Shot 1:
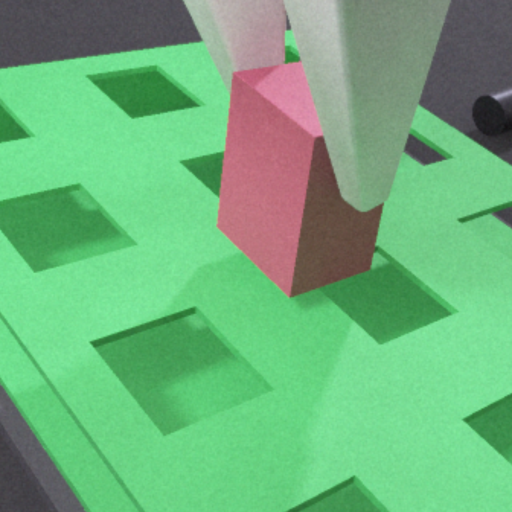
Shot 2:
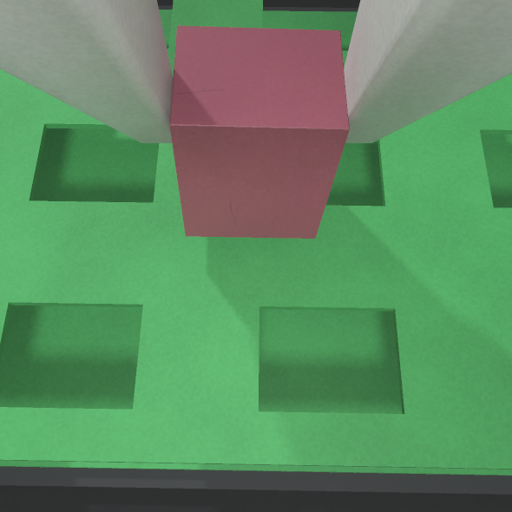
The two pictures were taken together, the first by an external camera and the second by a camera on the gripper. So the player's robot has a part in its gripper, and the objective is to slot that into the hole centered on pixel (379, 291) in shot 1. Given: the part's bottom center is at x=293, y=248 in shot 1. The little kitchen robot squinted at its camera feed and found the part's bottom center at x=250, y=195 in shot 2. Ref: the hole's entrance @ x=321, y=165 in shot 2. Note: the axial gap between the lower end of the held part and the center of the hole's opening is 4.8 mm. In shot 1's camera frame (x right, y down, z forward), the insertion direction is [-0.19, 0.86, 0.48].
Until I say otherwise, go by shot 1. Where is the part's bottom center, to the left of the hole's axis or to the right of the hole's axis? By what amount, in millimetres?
19.5 mm left

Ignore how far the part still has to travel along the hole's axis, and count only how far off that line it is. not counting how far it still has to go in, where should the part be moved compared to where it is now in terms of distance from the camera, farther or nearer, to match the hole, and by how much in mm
nearer, 5.3 mm

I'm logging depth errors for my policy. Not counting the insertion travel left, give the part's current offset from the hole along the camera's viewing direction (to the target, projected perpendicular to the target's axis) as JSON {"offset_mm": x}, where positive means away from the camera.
{"offset_mm": 5.3}
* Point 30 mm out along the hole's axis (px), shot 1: x=398, y=172
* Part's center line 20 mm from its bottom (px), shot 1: x=305, y=170
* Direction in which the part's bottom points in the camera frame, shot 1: [-0.22, 0.84, 0.49]
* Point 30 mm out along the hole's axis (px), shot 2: x=339, y=76
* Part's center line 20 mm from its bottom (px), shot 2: x=254, y=140
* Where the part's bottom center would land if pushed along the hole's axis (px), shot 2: x=250, y=206
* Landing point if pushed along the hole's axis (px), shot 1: x=291, y=267
